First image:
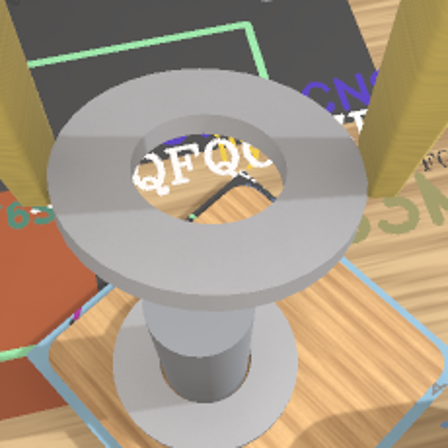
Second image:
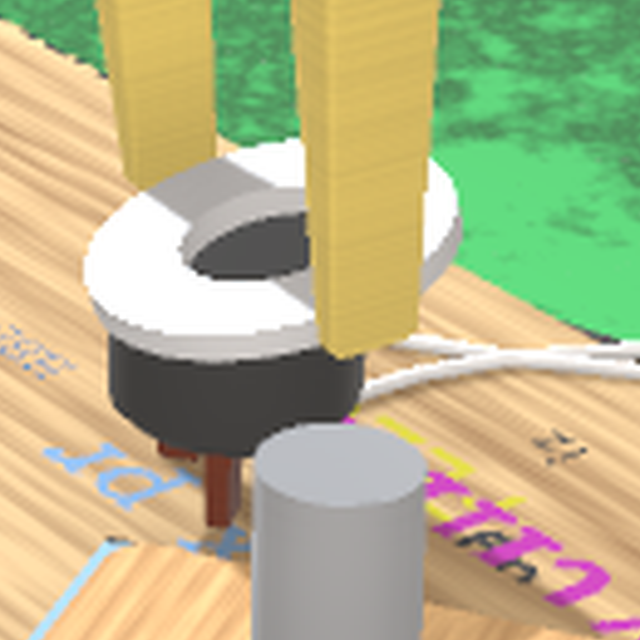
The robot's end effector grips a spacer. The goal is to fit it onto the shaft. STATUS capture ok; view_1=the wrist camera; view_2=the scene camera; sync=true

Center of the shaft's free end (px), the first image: [198, 302]
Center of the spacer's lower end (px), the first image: [208, 184]
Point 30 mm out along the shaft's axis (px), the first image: [191, 235]
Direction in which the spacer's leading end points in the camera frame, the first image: [-0.05, 0.58, 0.82]
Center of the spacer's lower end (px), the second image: [276, 260]
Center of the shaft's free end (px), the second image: [340, 464]
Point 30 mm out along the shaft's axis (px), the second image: [345, 261]
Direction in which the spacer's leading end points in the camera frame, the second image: [0.26, 0.91, 0.33]
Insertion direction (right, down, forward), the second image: [0.02, 0.95, 0.32]
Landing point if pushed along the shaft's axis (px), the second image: [272, 467]
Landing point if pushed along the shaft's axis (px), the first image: [211, 262]
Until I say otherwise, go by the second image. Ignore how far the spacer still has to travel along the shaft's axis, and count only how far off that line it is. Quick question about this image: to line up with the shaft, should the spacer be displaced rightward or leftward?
It should be displaced rightward.
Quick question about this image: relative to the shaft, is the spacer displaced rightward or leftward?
It's displaced leftward.
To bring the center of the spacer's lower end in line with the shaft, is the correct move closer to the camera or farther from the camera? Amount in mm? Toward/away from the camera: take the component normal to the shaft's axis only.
Farther, 2 mm
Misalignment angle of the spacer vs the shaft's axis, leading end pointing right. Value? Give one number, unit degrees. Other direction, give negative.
14
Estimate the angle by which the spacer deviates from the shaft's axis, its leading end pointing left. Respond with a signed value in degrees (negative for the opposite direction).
-14
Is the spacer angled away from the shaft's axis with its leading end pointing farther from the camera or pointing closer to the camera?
Farther
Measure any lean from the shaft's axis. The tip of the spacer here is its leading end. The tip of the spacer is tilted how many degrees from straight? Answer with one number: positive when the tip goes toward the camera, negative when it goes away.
-3°
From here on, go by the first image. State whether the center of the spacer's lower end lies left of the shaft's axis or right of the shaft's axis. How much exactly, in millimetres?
Right, 3 mm
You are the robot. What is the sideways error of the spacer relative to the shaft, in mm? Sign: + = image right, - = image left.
+3 mm
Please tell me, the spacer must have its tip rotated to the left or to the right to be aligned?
To the right.
